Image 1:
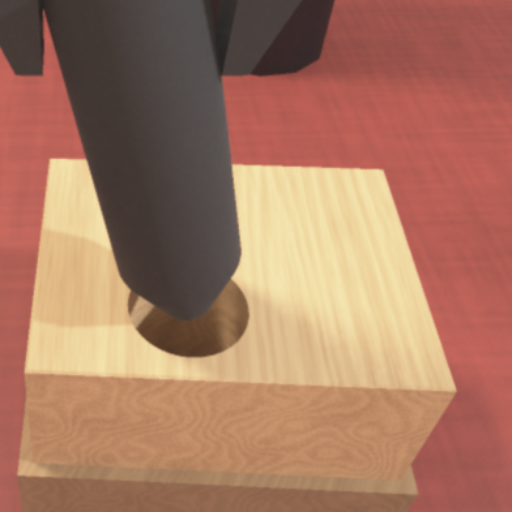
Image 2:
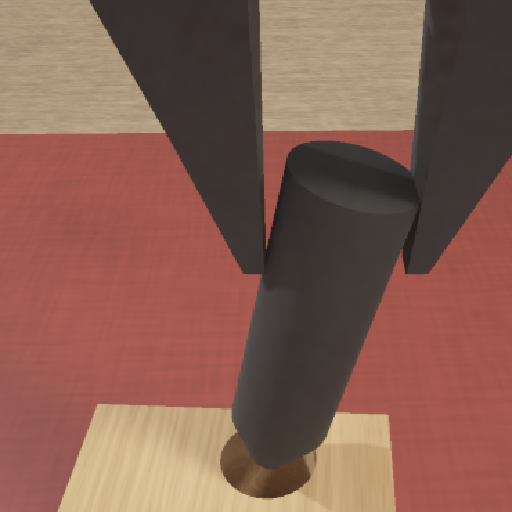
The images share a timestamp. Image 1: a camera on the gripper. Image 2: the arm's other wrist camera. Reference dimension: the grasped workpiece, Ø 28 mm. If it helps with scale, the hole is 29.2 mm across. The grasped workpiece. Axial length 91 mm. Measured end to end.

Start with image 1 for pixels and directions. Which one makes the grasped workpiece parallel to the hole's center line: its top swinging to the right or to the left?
right
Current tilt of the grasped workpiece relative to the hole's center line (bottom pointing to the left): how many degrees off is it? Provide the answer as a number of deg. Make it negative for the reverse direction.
-12
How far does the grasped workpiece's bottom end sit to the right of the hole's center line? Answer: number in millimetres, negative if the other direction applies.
-1
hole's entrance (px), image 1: [188, 307]
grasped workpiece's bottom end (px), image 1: [187, 299]
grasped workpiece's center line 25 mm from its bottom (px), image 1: [173, 229]
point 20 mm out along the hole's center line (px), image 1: [196, 251]
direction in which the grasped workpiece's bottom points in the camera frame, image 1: [0.21, 0.70, 0.69]
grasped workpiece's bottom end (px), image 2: [269, 453]
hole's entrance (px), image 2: [268, 458]
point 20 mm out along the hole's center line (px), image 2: [266, 414]
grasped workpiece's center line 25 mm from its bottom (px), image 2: [286, 397]
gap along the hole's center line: 3 mm
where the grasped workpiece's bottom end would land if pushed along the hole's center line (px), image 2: [269, 458]
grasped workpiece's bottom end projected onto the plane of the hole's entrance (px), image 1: [186, 306]
